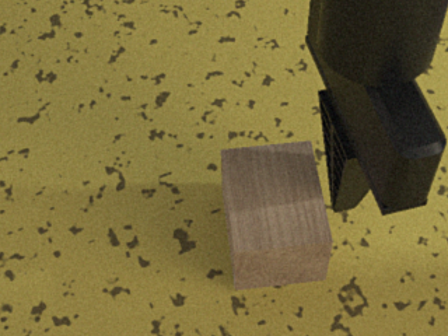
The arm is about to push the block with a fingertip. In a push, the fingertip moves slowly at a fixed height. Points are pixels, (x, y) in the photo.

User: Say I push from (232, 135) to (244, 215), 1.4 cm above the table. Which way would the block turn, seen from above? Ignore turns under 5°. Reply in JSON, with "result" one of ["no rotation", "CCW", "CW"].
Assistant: {"result": "CCW"}
